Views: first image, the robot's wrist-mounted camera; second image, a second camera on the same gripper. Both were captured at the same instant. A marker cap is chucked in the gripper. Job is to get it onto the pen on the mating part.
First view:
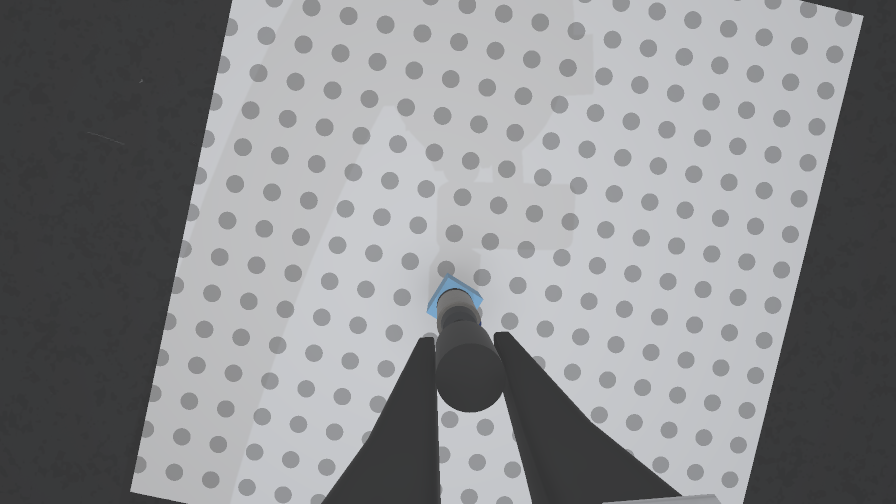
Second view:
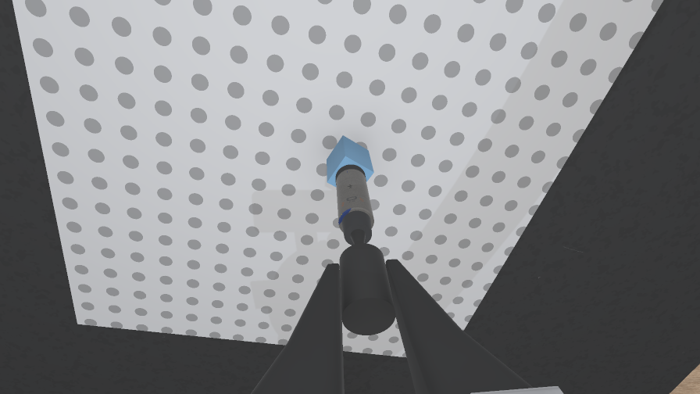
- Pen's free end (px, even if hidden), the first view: (461, 332)
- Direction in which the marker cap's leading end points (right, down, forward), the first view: [-0.03, -0.06, 1.00]
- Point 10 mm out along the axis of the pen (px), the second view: (361, 258)
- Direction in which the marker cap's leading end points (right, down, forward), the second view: [-0.05, -0.50, 0.86]
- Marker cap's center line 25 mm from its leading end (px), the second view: (367, 306)
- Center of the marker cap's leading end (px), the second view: (361, 260)
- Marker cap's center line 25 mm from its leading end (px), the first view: (469, 372)
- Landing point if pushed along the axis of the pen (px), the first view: (461, 339)
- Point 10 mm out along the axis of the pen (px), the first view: (462, 338)
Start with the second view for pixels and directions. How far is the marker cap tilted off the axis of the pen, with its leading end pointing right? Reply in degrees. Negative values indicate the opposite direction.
0
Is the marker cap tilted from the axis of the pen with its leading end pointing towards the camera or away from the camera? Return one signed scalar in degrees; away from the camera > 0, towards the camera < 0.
1
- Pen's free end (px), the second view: (359, 244)
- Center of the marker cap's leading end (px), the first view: (463, 348)
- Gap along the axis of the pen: 13.8 mm
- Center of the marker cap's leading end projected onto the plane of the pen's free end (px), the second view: (358, 240)
